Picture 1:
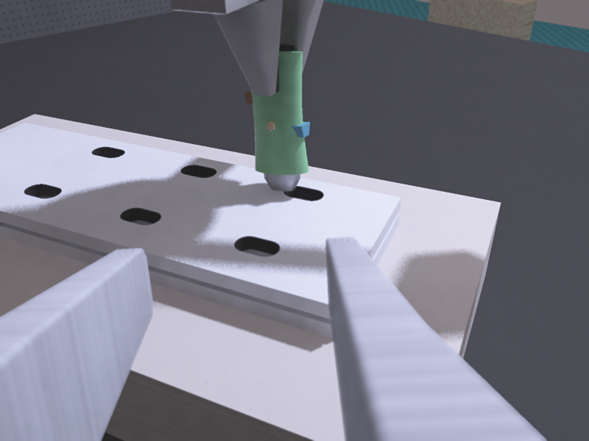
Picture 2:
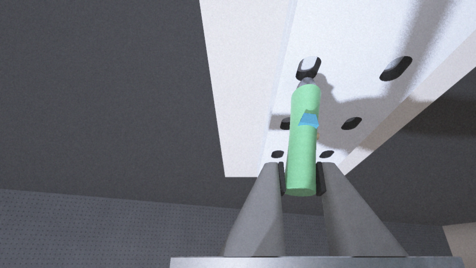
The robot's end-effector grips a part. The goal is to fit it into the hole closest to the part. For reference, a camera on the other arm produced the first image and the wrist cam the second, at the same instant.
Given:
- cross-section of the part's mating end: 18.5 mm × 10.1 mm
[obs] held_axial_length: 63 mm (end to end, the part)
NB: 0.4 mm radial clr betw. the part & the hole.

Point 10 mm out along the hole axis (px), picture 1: (303, 175)
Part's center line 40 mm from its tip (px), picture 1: (277, 106)
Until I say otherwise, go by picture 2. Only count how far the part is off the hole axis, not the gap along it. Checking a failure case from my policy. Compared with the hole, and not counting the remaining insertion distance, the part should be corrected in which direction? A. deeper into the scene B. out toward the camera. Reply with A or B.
B
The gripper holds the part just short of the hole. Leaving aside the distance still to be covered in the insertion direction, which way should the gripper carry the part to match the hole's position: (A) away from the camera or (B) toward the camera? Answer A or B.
B
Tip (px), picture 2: (306, 83)
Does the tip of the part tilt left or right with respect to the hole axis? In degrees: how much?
Right, 11.0°
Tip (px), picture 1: (282, 188)
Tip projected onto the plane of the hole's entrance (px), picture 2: (306, 81)
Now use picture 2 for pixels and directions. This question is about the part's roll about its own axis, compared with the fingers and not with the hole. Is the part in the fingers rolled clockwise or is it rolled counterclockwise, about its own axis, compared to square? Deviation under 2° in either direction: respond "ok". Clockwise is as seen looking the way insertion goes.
ok
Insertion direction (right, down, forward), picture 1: [0.02, 0.84, 0.54]
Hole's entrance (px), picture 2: (308, 69)
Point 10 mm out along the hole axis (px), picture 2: (310, 83)
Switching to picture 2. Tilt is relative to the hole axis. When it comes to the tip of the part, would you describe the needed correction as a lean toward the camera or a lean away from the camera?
Away
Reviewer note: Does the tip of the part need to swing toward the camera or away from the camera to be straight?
The tip needs to swing 3.4° away from the camera.
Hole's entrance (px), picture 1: (303, 193)
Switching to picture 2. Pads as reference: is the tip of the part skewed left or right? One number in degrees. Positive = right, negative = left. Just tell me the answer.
9.2
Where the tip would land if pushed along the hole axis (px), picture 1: (283, 190)
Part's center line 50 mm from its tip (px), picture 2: (300, 166)
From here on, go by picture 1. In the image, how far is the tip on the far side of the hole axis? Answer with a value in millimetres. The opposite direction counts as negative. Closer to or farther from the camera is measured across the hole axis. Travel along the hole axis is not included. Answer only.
3.0
